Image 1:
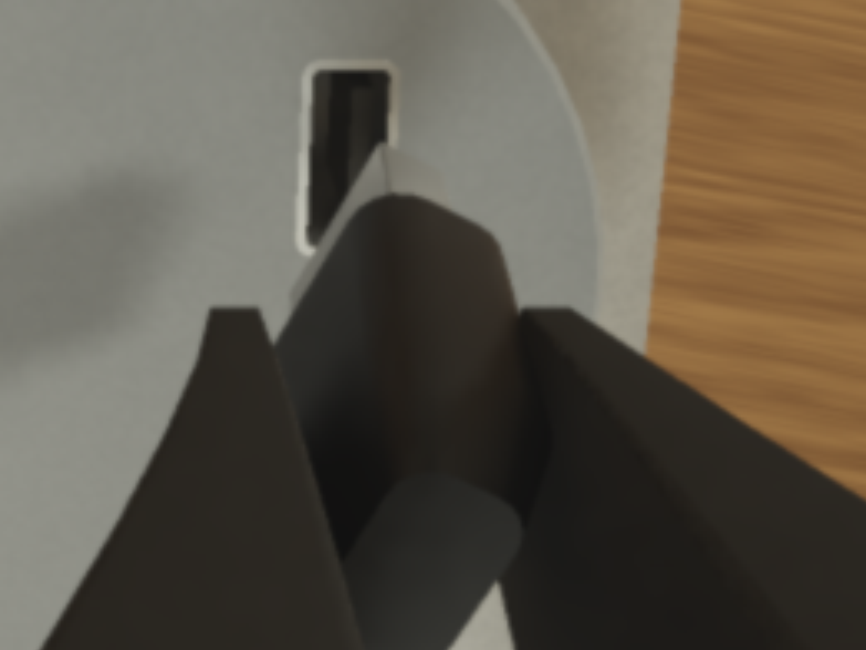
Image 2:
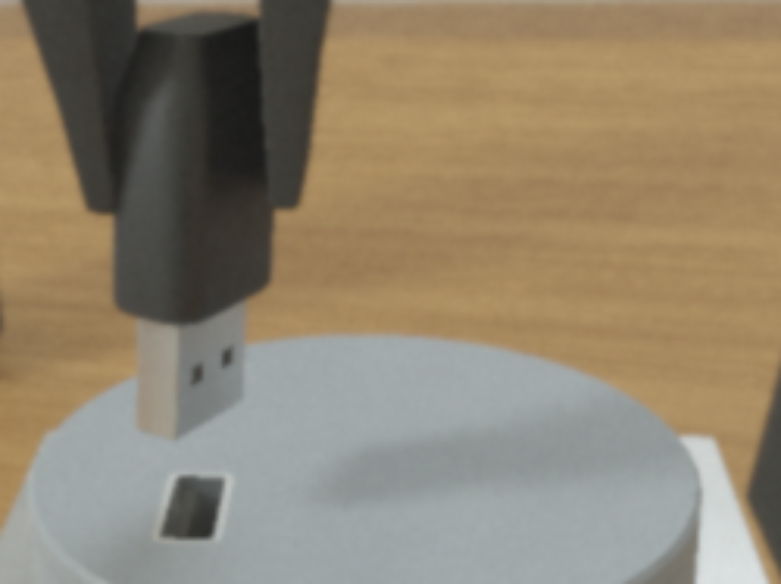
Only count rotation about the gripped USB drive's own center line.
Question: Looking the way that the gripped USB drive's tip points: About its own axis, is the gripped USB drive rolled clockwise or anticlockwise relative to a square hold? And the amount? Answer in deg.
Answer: 26° clockwise
